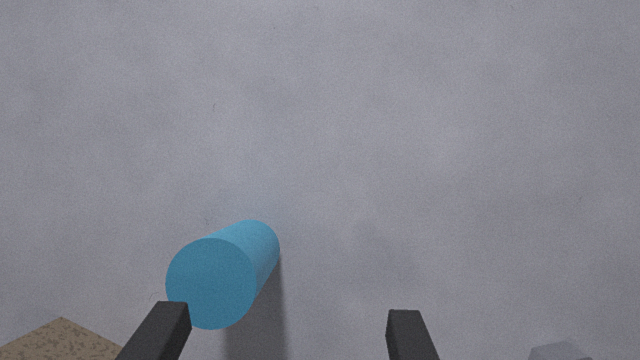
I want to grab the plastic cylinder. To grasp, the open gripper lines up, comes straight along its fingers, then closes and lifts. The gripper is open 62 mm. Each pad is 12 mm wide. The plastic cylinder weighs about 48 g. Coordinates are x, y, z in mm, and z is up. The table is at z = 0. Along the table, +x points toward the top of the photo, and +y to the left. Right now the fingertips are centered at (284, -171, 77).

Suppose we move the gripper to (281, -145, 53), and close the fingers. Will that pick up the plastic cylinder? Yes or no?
Yes

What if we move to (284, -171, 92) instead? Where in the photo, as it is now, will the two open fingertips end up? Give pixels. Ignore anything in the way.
(167, 338) and (397, 347)

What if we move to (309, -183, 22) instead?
(262, 218) and (391, 223)

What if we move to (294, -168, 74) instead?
(187, 279) and (378, 286)

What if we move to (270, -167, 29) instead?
(224, 304) and (359, 309)
